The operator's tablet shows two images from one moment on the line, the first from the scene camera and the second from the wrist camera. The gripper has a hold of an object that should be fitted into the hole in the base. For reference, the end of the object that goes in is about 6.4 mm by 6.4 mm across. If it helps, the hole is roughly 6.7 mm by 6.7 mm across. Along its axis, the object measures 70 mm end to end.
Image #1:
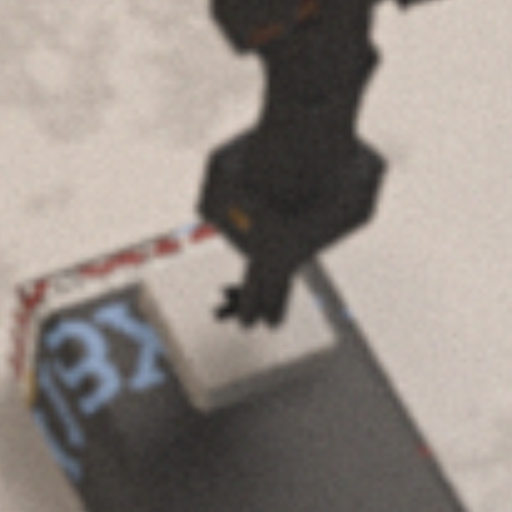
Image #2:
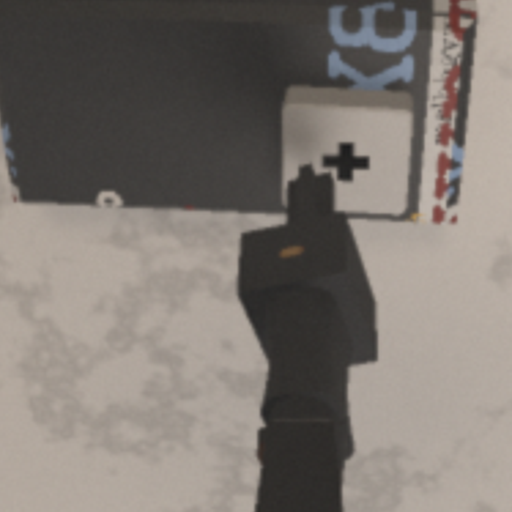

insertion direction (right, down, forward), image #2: [0.07, -0.67, 0.74]
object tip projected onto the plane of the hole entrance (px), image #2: [313, 160]
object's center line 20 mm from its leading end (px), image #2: [309, 282]
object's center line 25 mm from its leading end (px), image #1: [294, 173]

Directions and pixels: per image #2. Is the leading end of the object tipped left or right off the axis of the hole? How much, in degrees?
4° left

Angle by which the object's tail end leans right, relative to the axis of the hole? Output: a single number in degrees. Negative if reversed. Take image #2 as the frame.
+4
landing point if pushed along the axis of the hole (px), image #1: [255, 336]
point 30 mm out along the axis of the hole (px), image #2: [332, 300]
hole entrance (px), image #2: [345, 162]
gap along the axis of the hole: 5 mm
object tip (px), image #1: [260, 312]

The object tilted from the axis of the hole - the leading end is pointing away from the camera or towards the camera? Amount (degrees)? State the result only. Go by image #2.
4° towards

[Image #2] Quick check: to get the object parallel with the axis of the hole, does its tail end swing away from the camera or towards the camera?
towards
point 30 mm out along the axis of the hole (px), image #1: [269, 160]

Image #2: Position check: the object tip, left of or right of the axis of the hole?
left

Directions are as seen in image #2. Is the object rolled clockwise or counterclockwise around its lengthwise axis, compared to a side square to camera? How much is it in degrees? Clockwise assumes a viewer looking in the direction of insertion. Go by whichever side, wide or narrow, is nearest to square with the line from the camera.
16° counterclockwise
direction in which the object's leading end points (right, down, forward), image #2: [0.00, -0.73, 0.69]

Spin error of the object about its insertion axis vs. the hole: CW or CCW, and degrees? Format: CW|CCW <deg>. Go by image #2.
CCW 16
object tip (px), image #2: [311, 180]
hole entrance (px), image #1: [239, 307]
